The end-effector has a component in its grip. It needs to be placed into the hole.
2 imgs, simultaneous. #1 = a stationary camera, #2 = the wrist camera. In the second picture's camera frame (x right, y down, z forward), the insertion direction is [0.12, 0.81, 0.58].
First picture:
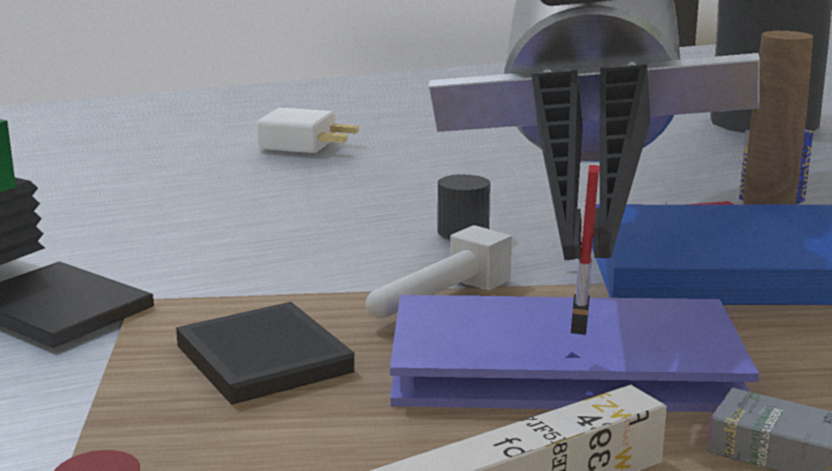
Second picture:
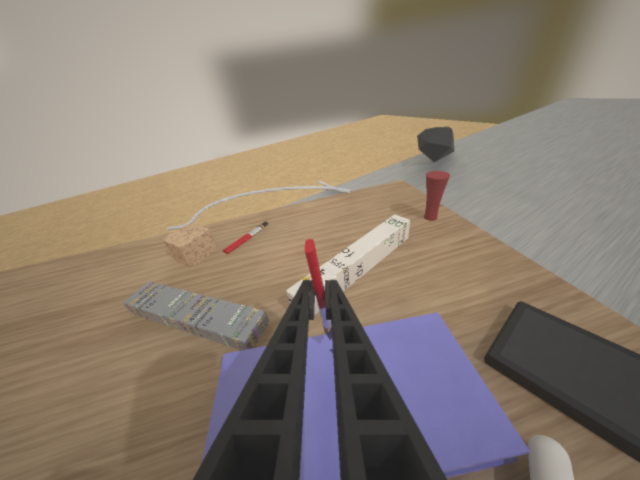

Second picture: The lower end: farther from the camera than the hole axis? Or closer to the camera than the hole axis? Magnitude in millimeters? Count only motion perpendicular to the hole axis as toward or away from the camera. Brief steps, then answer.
The second picture: lower end at (330, 335), hole at (335, 351)
The first picture: lower end at (578, 332), hole at (572, 355)
Let g be the gap along the axis, d the offset away from the second picture's camera, and s the offset to the right in the second picture
s ≈ -1.3 mm
In the second picture it looks 8.0 mm out along the axis: 0.5 g + 0.87 d + 0.01 s = 8.0
In the first picture it looks 8.2 mm out along the axis: 0.9 g - 0.43 d - 0.03 s = 8.2
Solving: g = 10.6 mm, d = 3.1 mm
Answer: Farther, 3.1 mm
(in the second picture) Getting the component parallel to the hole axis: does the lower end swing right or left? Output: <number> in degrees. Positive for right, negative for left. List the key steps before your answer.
Lower end at (330, 335)
50 mm back along its center line: (313, 264)
If it were straight, that would be at (318, 264)
The difference has a component of 4.7 px left
At about 2.45 px/mm, that's 4.7 / 2.45 = 1.9 mm
Its rear end leans asin(1.9 / 50) = 2° that way, so its lower end points right
Answer: -2
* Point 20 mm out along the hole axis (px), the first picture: (575, 303)
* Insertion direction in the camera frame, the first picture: [0.00, 0.94, 0.34]
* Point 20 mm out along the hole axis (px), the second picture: (331, 329)
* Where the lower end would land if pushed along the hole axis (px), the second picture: (331, 346)
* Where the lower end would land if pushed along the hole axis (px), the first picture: (577, 359)
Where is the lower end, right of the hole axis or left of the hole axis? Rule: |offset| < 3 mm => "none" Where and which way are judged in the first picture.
none
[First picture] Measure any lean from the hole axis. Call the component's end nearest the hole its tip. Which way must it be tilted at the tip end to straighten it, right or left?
right
